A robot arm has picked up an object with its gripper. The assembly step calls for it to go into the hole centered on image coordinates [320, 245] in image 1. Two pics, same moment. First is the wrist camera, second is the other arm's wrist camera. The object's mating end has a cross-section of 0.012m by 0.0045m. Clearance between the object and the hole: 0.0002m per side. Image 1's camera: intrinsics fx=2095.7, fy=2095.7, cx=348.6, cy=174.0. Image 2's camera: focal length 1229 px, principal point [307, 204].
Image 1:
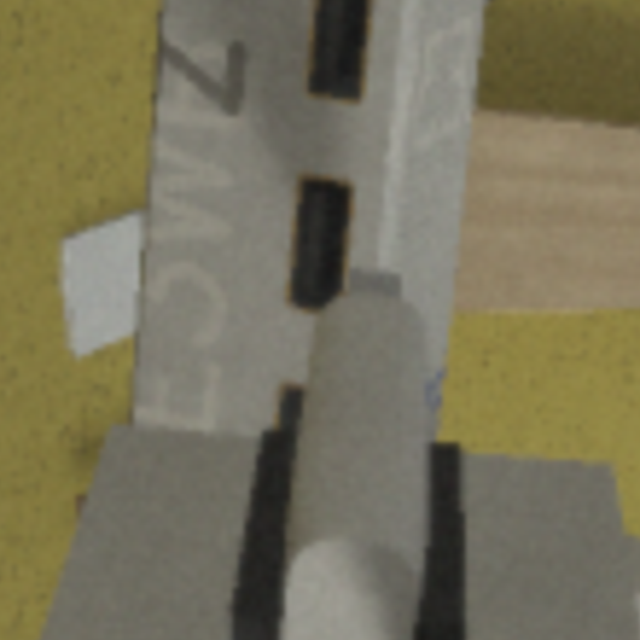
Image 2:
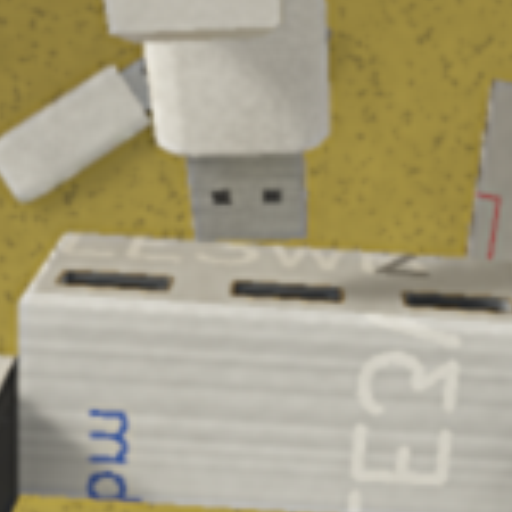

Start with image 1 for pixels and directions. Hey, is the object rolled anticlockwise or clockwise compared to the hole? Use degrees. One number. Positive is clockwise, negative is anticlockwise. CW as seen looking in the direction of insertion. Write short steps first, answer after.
Across its leading end, its midline runs from [343, 331] to [395, 336]
Matched to the hole, that would run from [343, 331] to [395, 335]
So it's rolled about 1° clockwise
=> 1
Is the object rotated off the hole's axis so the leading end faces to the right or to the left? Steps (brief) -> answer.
Leading end at [369, 333]
30 mm back along its center line: [357, 497]
If it were straight, that would be at [242, 438]
The difference has a component of 108.3 px to the right
At about 12.93 px/mm, that's 108.3 / 12.93 = 8.4 mm
Its tail end leans asin(8.4 / 30) = 16° that way, so its leading end points to the left
=> Left
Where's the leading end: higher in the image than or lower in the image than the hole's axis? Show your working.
Leading end at [369, 333], hole at [320, 245]
Gap along the axis ≈ 9.9 mm
Pushed straight in, it lands at [403, 305]
Its miss has a component of 53.5 px toward the bottom of the picture
Scale that way ≈ 10.63 px/mm
Offset = 53.5 / 10.63 = 5.0 mm
=> Lower
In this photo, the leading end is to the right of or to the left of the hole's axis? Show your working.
Leading end at [369, 333], hole at [320, 245]
Gap along the axis ≈ 9.9 mm
Pushed straight in, it lands at [403, 305]
Its miss has a component of 83.4 px to the right
Scale that way ≈ 10.43 px/mm
Offset = 83.4 / 10.43 = 8.0 mm
=> Right
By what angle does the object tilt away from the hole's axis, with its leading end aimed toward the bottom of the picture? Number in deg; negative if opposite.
-8
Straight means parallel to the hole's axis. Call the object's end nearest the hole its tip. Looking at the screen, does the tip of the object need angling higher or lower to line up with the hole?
Lower
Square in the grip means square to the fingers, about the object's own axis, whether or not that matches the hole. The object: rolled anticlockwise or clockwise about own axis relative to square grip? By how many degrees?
Clockwise, 1 degree
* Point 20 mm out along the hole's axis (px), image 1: [240, 298]
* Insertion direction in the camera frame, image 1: [0.32, -0.19, 0.93]
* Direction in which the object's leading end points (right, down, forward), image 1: [0.04, -0.33, 0.94]
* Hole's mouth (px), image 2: [287, 291]
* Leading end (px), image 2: [252, 230]
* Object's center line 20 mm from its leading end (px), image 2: [237, 63]
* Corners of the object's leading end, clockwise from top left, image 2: [199, 220], [308, 217], [306, 240], [194, 243]
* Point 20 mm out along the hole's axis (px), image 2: [298, 124]
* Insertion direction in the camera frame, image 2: [-0.07, 0.96, 0.27]
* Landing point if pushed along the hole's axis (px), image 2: [247, 315]
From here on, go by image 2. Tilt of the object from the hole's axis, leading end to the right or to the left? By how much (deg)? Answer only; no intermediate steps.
Right, 6 degrees
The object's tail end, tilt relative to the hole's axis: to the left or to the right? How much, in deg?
Left, 6 degrees
